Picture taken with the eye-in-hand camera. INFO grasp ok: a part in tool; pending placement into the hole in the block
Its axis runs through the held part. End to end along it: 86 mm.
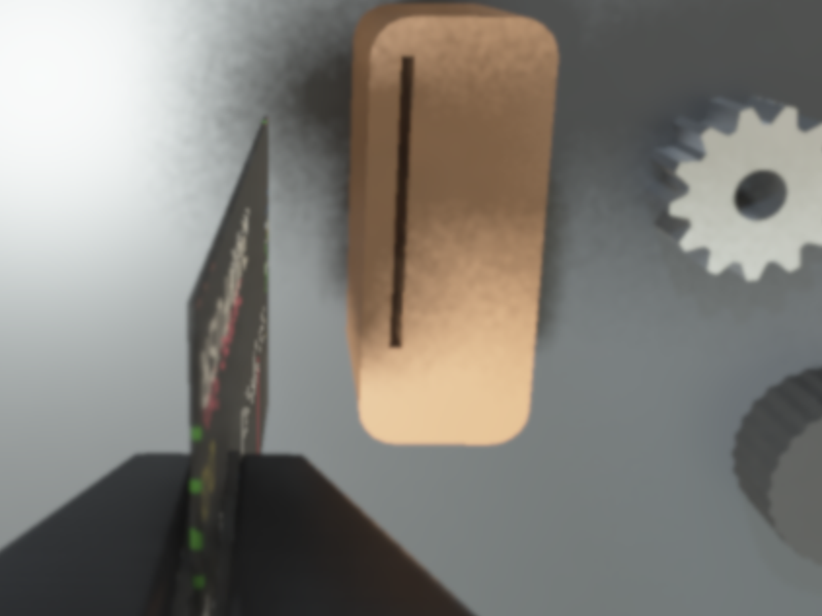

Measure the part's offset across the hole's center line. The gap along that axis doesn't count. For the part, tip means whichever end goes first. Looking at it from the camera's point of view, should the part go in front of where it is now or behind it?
front
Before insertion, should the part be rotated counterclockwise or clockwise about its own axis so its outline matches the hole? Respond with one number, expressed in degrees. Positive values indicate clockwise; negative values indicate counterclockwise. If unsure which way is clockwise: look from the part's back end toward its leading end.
0
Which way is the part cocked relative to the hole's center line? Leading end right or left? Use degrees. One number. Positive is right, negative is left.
3
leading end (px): (266, 266)
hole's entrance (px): (401, 208)
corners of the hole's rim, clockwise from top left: (401, 57), (413, 57), (401, 347), (390, 347)
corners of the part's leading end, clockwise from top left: (263, 123), (269, 124), (268, 397), (263, 397)
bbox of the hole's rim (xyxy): [390, 57, 413, 347]
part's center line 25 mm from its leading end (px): (254, 321)
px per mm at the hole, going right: 5.5
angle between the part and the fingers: 3°
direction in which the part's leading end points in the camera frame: [0.06, -0.26, 0.96]
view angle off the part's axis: 20°
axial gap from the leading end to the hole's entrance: 0.0078 m
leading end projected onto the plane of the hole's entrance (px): (266, 252)
